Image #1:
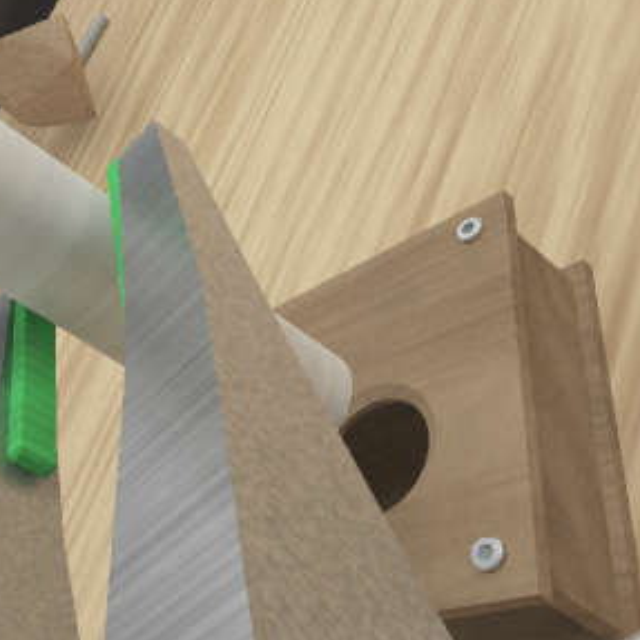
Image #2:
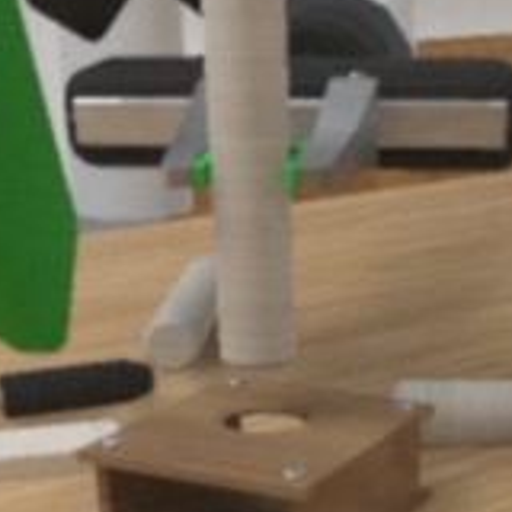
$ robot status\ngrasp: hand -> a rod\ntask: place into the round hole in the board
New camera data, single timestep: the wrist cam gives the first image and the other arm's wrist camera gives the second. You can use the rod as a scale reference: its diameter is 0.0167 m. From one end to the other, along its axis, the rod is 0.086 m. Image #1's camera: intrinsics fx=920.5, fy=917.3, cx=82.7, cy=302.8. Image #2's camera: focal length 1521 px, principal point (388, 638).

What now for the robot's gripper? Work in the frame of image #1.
It's lined up and straight, so guide it straight in.

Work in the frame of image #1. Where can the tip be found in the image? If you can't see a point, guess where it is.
(312, 412)

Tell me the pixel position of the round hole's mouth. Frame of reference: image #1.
(367, 453)

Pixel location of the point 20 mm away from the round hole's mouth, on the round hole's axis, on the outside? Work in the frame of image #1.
(269, 390)

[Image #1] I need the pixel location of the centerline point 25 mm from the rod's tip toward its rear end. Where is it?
(178, 324)

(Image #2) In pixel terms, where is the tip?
(258, 361)

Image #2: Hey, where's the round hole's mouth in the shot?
(264, 416)

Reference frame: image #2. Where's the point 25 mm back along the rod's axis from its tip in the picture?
(254, 248)

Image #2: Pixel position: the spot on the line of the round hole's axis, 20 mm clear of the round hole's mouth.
(261, 328)

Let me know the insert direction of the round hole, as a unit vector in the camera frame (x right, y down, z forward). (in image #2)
[0.00, 0.90, 0.43]

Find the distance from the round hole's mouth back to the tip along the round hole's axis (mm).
12.5

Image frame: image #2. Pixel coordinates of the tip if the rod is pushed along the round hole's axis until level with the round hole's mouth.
(260, 416)

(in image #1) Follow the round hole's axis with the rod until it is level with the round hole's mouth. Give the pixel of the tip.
(371, 450)

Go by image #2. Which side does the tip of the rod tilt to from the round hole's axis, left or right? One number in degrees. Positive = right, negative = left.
0
